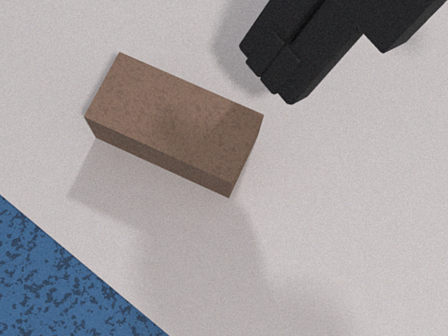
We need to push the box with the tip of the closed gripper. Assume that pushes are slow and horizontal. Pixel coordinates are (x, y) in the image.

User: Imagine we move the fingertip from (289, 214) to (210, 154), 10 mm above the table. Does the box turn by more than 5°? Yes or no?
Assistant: No
